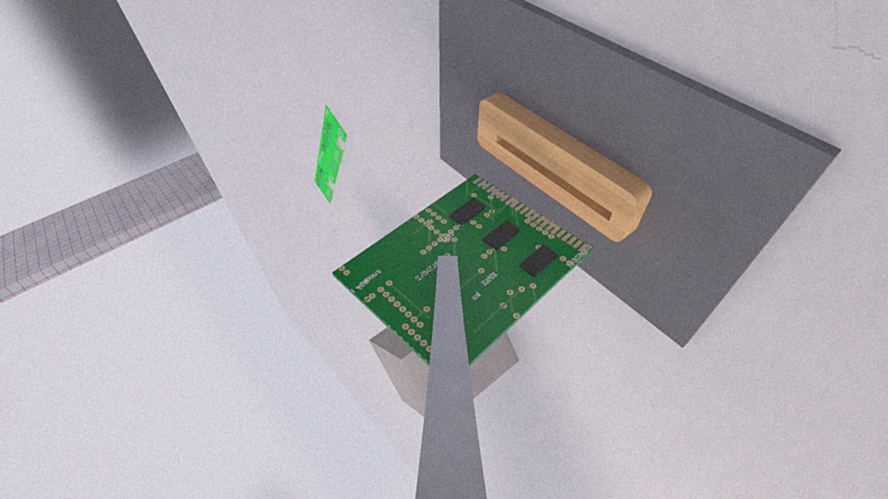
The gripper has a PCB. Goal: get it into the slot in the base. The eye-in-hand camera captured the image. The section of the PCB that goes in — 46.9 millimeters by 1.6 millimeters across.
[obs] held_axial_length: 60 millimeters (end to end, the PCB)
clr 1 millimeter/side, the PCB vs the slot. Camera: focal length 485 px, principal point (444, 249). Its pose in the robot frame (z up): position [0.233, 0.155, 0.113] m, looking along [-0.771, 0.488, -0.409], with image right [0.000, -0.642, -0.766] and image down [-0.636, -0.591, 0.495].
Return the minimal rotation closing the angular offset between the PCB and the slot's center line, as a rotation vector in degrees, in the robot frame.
[-5, 0, 0]
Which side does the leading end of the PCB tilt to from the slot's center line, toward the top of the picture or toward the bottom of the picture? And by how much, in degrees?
Up, 4°
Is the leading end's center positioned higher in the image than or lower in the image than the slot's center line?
Lower
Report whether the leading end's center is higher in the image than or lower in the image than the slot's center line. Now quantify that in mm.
Lower, 5.9 mm
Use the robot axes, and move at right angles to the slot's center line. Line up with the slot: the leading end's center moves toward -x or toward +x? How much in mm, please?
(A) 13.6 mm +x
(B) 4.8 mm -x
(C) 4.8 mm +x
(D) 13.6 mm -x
C
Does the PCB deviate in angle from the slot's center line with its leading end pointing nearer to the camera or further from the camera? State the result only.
Further
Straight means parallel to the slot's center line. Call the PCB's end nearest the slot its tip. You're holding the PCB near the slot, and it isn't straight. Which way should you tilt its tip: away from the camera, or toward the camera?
toward
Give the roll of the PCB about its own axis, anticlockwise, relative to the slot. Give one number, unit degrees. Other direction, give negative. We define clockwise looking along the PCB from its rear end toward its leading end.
1
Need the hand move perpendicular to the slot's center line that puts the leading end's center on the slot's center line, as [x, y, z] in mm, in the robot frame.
[4.8, 3.9, 0.0]
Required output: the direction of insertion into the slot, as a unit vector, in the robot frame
[0.00, 0.00, -1.00]
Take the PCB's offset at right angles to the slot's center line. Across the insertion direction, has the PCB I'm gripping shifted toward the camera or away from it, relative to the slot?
It has shifted away from the camera.
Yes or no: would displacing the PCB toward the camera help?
Yes
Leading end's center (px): (529, 209)
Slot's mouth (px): (549, 174)
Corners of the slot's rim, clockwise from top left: (497, 134), (612, 213), (609, 221), (496, 142)
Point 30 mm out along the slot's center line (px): (480, 218)
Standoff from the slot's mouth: 12.2 mm
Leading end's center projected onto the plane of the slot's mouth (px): (555, 192)
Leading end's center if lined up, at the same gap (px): (522, 191)
